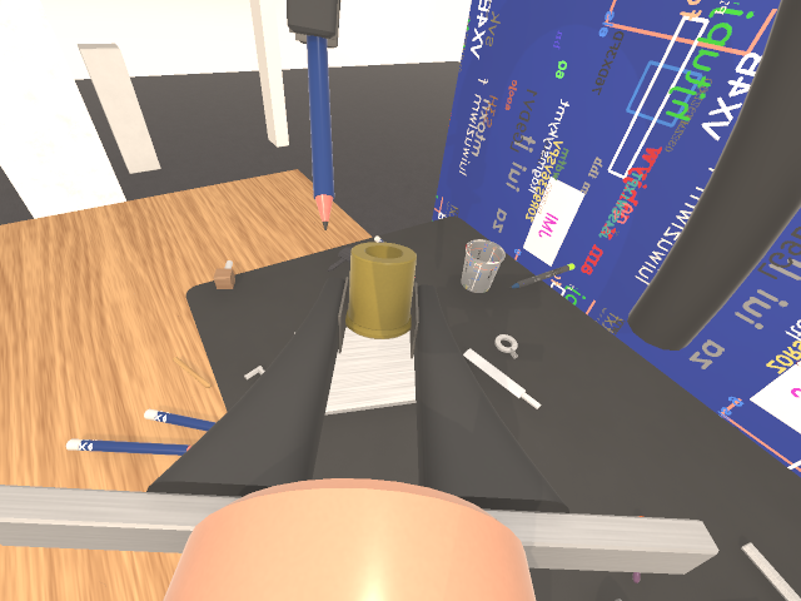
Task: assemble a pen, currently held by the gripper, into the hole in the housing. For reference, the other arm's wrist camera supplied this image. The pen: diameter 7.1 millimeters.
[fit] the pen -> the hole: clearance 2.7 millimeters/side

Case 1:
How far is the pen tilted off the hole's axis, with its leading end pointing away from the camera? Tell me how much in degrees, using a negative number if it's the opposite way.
-30.3

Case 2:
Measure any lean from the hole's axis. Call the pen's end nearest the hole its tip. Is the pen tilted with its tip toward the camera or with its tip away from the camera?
It's tilted 30.3° with its tip toward the camera.

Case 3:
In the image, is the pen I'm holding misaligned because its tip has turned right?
Yes

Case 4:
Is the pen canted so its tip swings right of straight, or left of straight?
Right

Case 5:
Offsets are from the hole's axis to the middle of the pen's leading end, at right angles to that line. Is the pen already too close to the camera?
No

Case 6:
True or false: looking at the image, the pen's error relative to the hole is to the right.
False

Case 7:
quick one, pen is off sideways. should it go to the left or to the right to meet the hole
to the right
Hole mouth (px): (384,251)
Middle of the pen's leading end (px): (325,230)
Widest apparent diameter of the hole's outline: 39 px
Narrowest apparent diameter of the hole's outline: 13 px
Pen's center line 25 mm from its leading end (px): (322,158)
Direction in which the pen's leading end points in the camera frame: [0.06, 1.00, -0.07]
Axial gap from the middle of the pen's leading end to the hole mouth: 1.7 mm
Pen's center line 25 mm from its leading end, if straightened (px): (326,151)
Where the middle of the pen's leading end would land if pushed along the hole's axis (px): (325,235)
